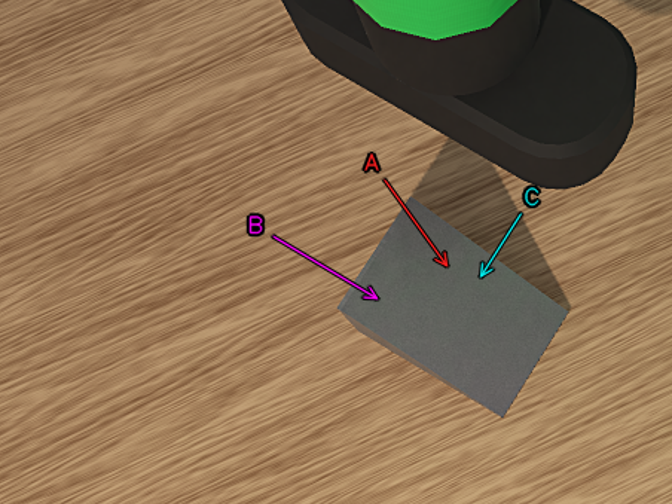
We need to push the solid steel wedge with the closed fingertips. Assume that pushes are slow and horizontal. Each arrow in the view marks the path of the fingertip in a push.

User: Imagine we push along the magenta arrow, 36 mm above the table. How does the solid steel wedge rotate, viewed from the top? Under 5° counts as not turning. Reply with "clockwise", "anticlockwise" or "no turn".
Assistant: anticlockwise
